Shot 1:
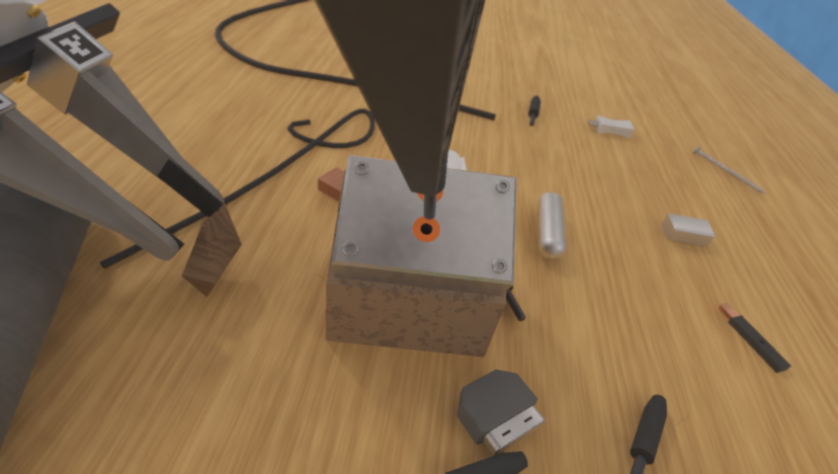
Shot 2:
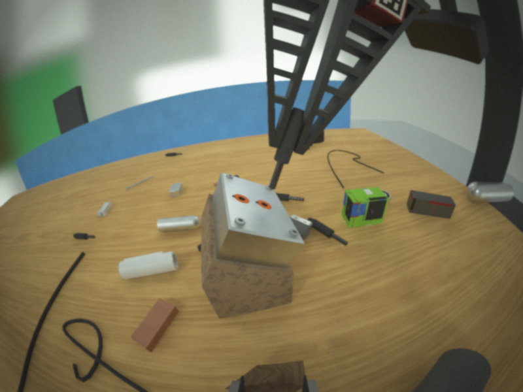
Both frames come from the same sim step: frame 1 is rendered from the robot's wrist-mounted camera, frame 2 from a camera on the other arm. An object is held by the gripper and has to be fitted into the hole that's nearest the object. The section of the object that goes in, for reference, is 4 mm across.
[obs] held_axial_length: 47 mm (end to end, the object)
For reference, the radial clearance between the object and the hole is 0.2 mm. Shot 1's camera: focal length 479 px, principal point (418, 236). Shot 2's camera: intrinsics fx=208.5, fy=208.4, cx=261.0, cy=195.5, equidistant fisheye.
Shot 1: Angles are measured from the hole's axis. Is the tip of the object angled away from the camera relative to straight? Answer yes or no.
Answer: no
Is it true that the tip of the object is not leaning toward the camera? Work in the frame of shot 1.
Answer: No
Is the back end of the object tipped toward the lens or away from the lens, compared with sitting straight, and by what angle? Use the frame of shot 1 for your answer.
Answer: Away from the lens, 8°
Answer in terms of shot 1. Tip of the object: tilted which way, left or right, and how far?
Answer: 9° to the right
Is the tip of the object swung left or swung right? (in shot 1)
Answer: It's swung right.
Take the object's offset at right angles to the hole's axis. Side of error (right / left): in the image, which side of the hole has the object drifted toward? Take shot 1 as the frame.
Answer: Left
